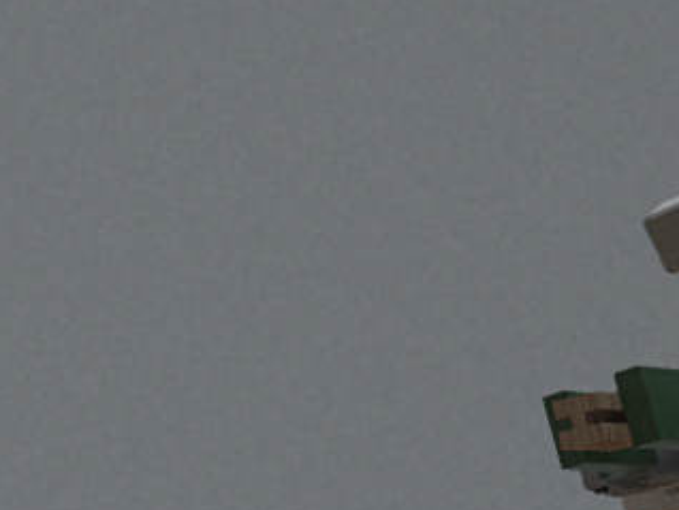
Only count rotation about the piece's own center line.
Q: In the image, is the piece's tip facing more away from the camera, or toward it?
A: toward
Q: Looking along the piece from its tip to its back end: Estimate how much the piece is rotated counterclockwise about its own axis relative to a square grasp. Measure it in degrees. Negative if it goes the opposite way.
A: -4.9
